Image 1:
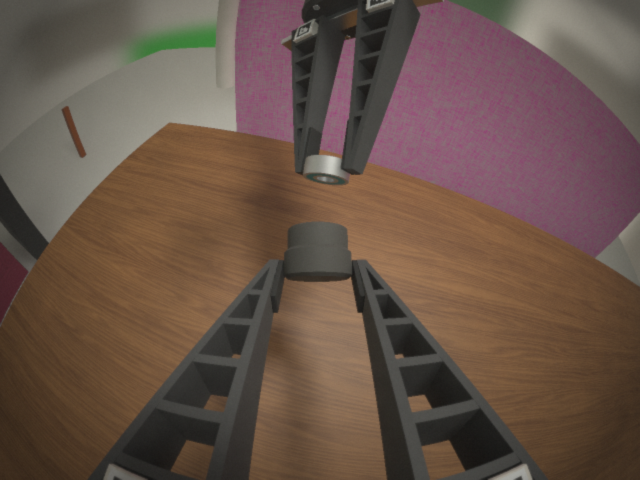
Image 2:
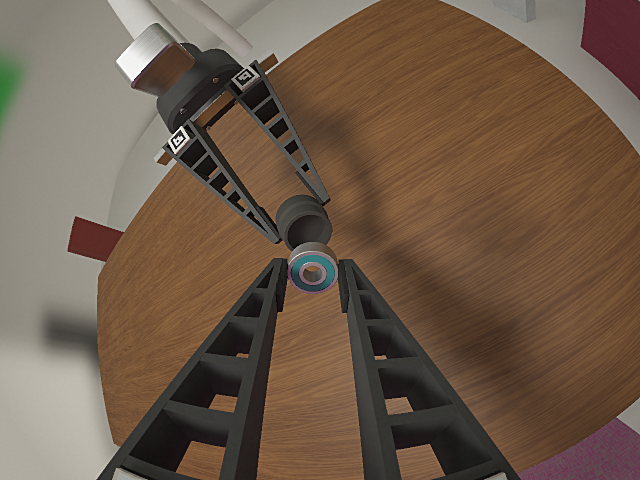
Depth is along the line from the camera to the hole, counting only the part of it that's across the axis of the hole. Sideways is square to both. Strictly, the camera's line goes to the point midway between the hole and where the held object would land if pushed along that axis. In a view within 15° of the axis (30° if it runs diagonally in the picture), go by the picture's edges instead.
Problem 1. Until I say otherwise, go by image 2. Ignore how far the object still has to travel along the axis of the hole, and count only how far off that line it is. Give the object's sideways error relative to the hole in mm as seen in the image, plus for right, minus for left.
-4.8 mm

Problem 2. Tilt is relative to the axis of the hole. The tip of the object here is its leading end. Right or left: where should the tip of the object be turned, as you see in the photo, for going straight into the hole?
left

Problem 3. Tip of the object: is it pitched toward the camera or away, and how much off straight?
Away, 11°

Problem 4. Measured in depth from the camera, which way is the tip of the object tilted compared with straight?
Away from the camera

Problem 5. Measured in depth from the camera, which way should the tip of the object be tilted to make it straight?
Toward the camera
